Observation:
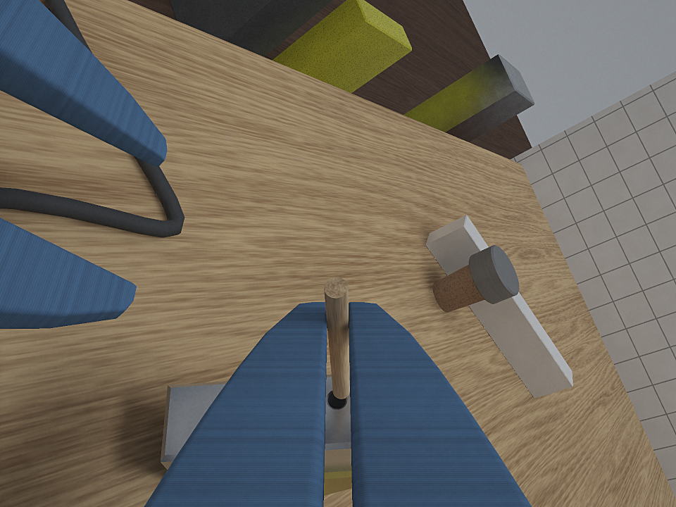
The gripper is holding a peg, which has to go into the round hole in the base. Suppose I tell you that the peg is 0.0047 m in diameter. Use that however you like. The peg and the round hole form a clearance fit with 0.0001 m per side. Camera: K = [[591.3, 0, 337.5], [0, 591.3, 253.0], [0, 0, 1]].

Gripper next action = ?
Shift the peg 1.3 mm left and 2.4 mm towards the camera. Then push it straight in.
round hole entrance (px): (336,399)
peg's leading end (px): (341,390)
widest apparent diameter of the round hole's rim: 18 px
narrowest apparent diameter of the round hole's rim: 17 px
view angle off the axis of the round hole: 20°

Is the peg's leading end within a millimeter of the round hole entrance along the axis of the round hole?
yes
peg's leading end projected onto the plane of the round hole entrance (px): (341,391)
